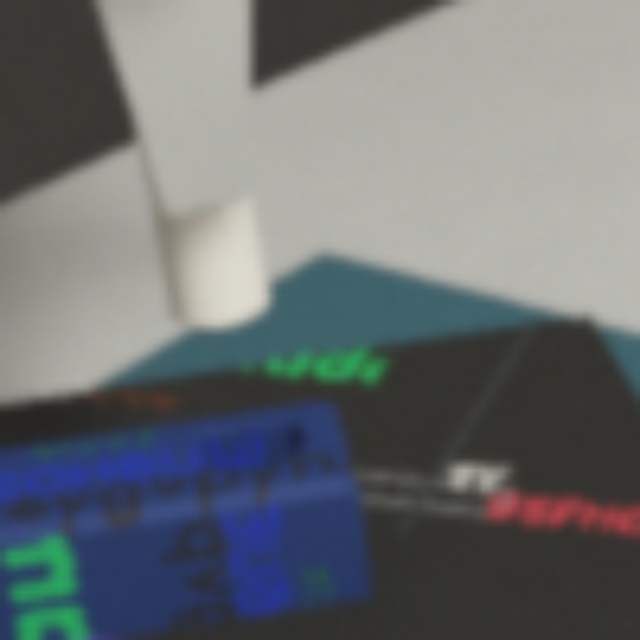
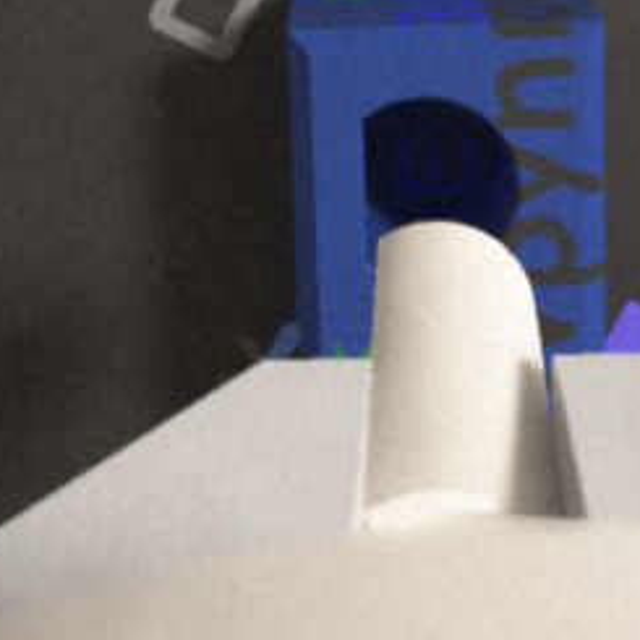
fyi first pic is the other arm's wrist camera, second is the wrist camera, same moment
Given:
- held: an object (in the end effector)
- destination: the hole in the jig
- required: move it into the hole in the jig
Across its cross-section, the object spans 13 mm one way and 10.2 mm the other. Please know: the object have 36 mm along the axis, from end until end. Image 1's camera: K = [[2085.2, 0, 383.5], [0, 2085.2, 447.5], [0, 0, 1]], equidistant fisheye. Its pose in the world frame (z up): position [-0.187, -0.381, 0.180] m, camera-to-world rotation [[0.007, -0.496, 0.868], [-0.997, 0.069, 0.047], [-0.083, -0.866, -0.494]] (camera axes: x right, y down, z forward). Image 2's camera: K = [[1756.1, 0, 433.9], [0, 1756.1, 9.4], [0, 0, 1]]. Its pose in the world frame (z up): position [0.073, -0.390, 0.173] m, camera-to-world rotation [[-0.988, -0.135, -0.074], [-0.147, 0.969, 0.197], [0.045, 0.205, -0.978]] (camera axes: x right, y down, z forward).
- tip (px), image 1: (219, 309)
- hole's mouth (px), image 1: (250, 442)
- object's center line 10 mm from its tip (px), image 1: (207, 239)
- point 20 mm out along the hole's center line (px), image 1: (233, 311)
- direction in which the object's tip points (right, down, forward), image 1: [0.13, 0.88, 0.46]
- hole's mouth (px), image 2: (423, 190)
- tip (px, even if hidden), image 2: (436, 311)
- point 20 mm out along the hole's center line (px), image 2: (434, 282)
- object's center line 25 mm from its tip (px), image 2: (440, 504)
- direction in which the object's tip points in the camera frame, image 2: [-0.01, -0.24, 0.97]
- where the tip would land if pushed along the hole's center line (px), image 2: (424, 212)
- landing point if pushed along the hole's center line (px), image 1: (237, 444)
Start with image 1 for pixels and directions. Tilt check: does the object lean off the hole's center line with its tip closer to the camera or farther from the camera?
closer
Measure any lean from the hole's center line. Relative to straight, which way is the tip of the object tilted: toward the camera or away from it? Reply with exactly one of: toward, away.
toward
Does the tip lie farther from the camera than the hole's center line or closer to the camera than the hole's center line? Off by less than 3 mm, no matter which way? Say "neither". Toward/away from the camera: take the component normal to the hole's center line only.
neither
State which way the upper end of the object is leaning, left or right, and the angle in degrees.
Left, 2 degrees
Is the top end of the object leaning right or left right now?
Left
